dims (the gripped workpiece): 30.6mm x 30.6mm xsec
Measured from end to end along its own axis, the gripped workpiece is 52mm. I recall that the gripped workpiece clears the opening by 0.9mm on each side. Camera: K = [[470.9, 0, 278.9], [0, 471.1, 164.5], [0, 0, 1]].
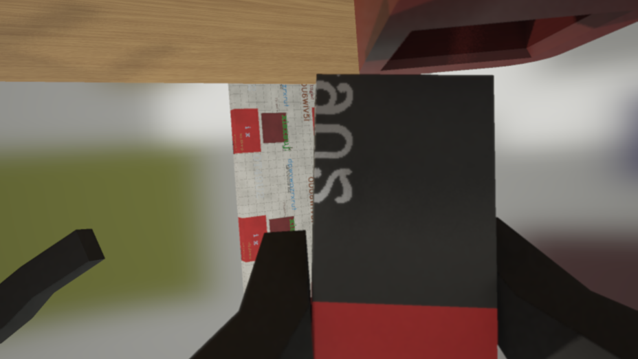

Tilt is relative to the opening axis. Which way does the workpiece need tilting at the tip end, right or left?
Left

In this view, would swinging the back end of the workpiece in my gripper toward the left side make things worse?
Yes

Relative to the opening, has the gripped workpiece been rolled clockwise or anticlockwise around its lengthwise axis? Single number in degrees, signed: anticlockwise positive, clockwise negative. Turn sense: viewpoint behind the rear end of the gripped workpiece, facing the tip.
0

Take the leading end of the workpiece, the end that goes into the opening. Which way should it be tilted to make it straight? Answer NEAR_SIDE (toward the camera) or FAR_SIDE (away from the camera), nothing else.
NEAR_SIDE

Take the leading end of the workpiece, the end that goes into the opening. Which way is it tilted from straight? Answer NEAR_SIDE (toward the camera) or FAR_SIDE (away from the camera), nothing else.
FAR_SIDE
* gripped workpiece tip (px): (389,94)
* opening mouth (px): (481,46)
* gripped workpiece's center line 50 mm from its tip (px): (388,342)
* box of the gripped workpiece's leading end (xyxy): [314, 73, 494, 109]
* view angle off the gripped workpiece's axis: 77 degrees
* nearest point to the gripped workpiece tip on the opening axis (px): (484,86)
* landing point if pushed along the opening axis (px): (386,53)
